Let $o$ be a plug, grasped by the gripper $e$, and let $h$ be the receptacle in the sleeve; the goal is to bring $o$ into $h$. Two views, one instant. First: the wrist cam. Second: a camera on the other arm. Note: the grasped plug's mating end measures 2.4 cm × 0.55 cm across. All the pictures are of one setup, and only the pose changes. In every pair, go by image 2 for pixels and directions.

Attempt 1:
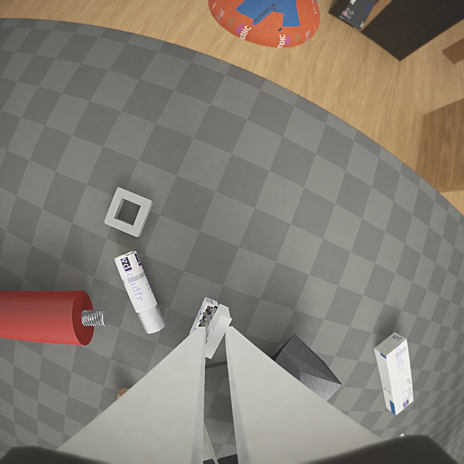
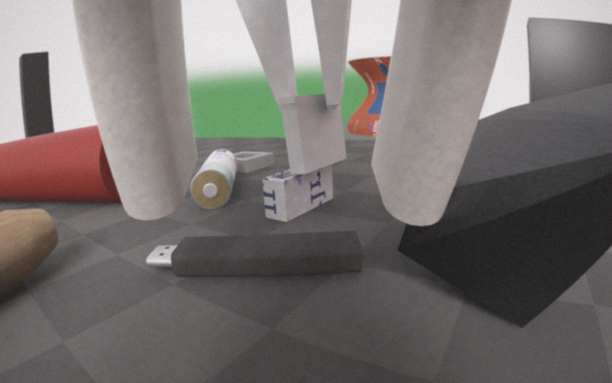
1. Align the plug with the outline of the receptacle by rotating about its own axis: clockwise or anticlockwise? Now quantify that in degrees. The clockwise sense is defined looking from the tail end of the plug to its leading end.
anticlockwise, 2°

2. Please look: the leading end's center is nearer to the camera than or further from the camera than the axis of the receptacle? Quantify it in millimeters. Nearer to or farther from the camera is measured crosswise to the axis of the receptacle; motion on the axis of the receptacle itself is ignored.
0 mm

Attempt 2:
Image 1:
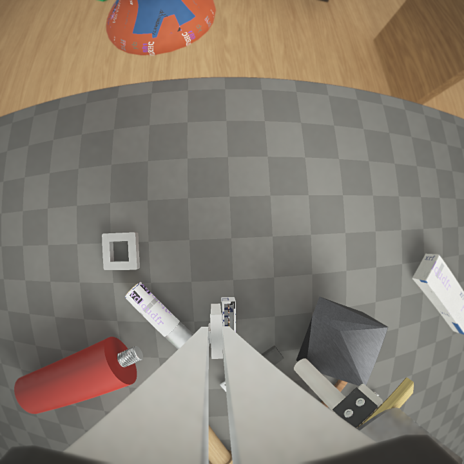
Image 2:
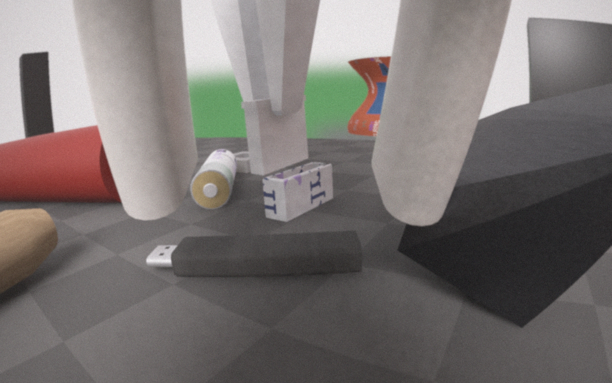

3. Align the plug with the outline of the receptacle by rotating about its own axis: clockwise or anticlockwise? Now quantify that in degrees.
0°

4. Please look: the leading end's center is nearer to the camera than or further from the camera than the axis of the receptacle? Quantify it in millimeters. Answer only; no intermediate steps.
further, 5 mm

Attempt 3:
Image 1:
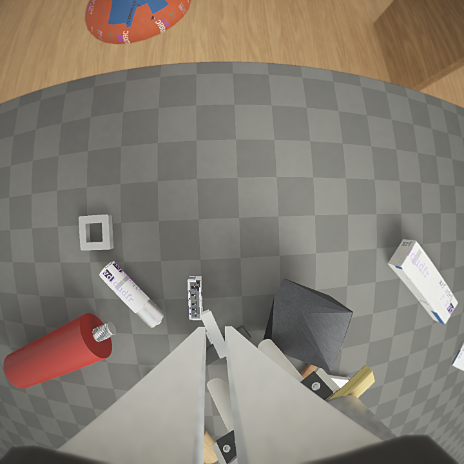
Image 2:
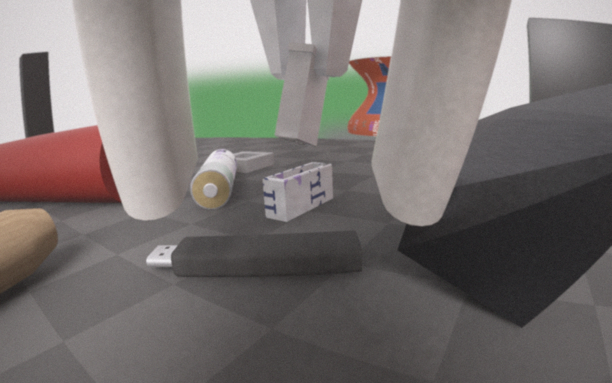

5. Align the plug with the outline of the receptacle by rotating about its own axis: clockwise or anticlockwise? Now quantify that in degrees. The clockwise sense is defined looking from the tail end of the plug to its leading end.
clockwise, 22°

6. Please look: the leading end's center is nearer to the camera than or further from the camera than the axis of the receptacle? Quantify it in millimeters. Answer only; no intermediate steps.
nearer, 18 mm

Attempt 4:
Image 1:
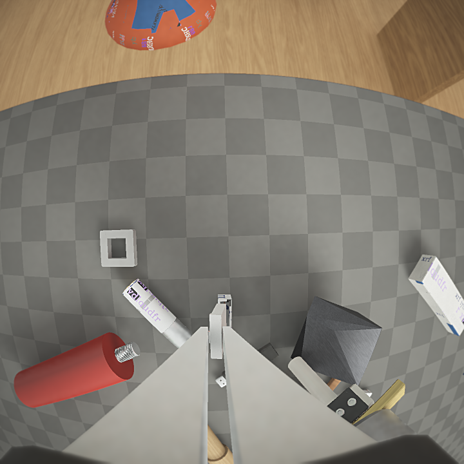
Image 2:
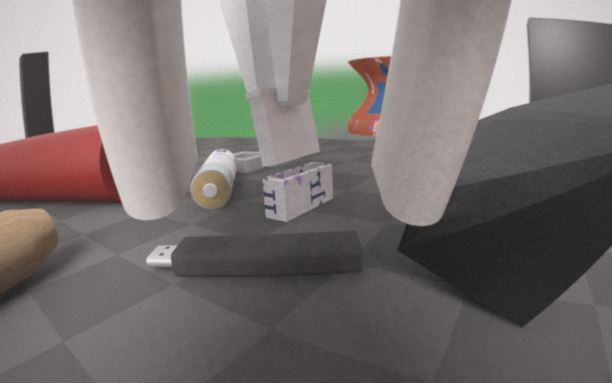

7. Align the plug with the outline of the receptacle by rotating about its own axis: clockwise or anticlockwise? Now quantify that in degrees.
clockwise, 1°

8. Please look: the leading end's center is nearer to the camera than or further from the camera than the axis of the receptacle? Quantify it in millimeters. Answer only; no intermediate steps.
further, 1 mm

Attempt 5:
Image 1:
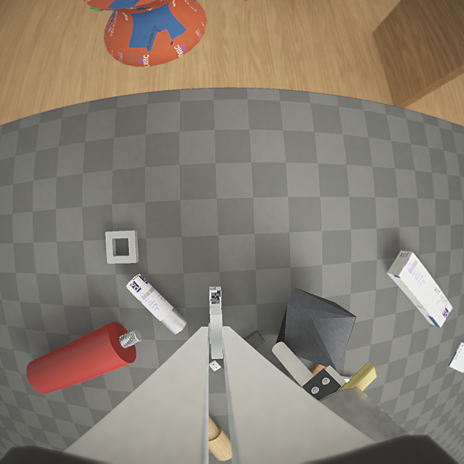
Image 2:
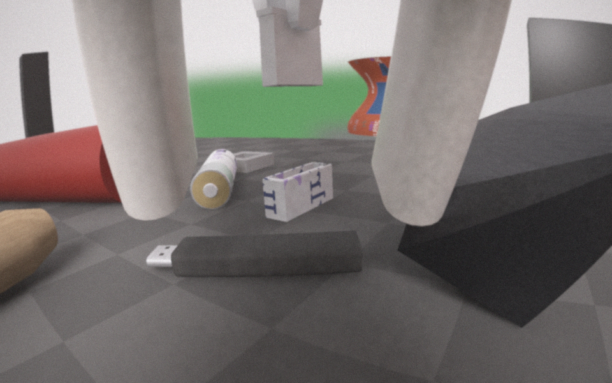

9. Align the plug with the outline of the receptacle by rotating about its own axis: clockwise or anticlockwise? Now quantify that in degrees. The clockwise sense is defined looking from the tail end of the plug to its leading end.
0°

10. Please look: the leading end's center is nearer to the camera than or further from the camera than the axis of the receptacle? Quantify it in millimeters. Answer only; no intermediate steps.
0 mm

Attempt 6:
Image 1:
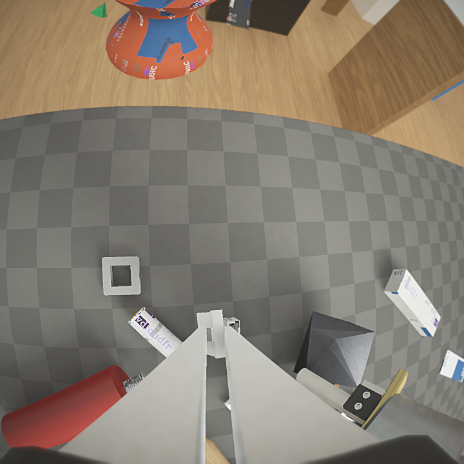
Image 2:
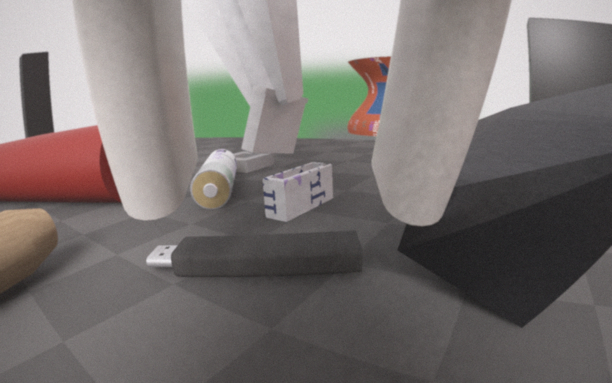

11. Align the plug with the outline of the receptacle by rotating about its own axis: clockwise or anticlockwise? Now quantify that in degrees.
0°

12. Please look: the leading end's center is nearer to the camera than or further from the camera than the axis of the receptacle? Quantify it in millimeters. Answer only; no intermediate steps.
further, 20 mm
